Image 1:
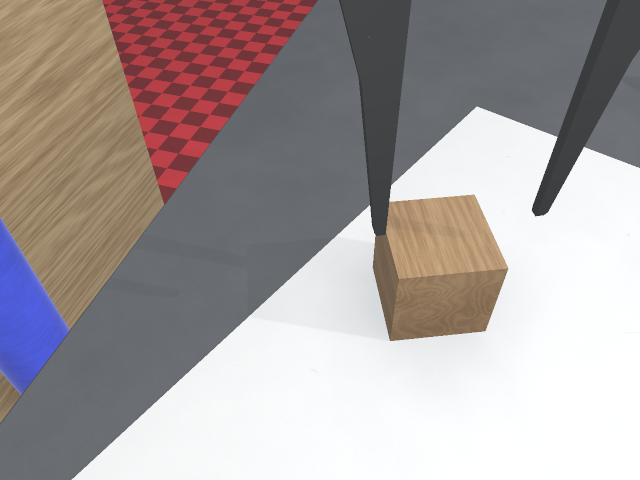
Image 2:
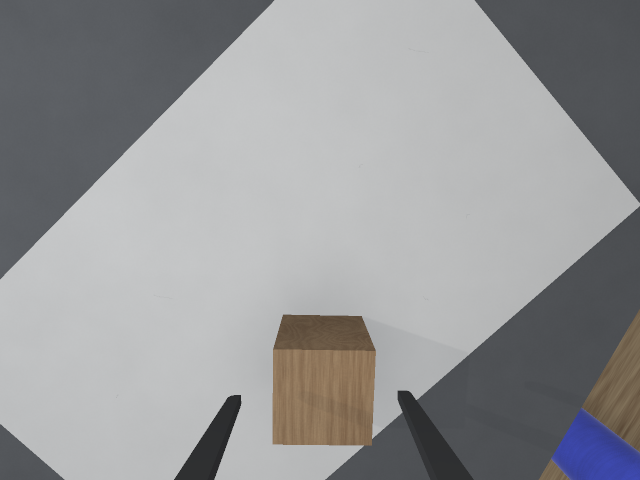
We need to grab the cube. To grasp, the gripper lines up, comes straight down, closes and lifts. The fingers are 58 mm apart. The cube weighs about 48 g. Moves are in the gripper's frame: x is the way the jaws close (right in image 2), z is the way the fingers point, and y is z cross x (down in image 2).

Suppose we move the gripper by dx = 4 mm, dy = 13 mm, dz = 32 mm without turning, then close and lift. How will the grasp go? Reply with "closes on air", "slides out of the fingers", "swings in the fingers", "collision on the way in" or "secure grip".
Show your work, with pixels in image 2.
Open fingertips: (266, 384) and (389, 381)
Their height above the table: 28 mm
Way in: clear.
The fingers overlap it by 15 mm from their tips.
Width at the pads: 43 mm
Once gripped, the pads press on it head-on.
Weight: about 48 g
Center of mass: (322, 372), 2 mm horizontally from the middle of where it's gripped
The pads can hold that.
Answer: secure grip

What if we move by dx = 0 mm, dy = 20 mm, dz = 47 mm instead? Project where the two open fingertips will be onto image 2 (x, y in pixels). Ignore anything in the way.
(262, 382) and (374, 379)

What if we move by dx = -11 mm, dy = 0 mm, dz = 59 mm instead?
(245, 336) and (351, 333)
